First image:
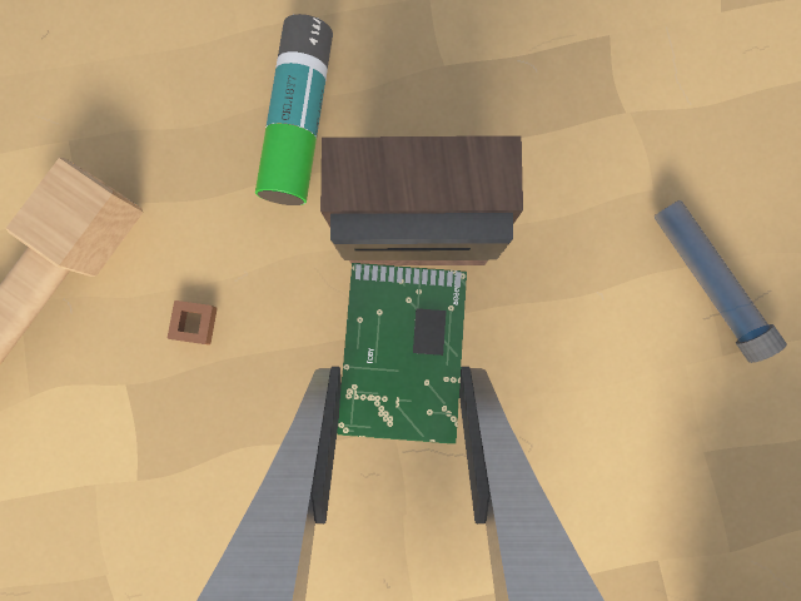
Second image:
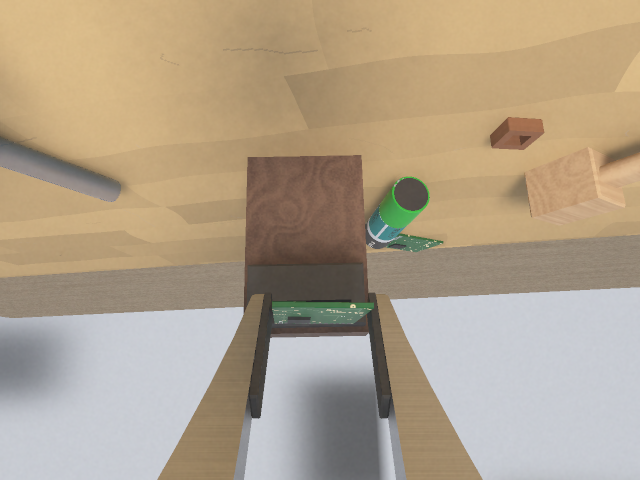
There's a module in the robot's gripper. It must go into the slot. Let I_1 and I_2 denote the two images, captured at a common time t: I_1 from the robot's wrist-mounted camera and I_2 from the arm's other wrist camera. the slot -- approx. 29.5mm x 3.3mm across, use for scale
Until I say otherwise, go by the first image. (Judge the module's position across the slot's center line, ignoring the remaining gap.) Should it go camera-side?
No.
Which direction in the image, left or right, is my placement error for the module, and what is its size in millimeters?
Left, 1 mm
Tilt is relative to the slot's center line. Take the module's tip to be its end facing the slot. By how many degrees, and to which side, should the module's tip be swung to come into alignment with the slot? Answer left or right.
4 degrees, left
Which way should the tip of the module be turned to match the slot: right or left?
Left
